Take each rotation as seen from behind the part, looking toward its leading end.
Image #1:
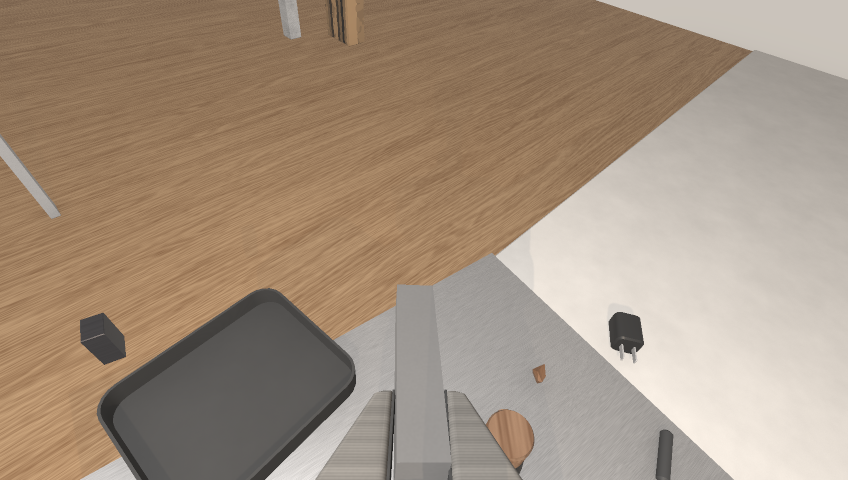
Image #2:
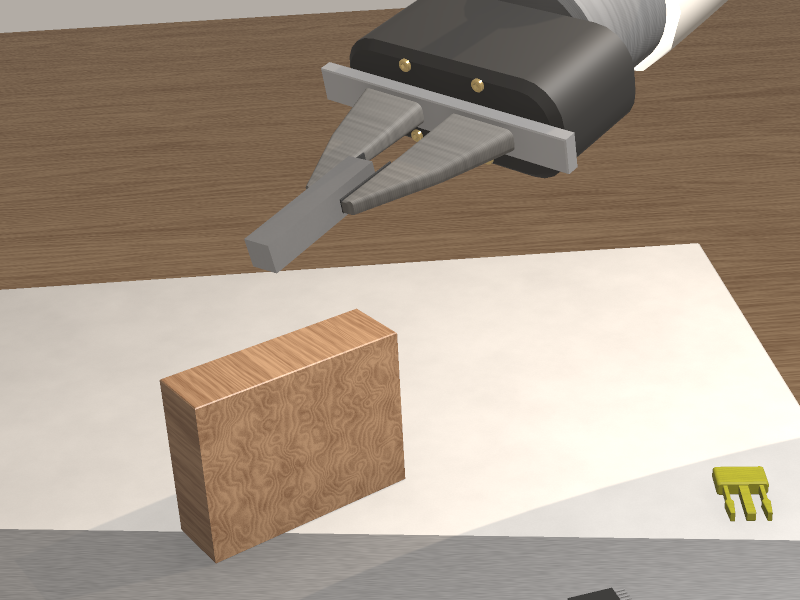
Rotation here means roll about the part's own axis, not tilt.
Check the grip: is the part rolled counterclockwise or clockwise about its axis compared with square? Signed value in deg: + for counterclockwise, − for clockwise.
-4
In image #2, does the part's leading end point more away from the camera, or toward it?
toward
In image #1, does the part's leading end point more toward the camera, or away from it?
away
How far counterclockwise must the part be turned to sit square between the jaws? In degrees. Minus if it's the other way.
4
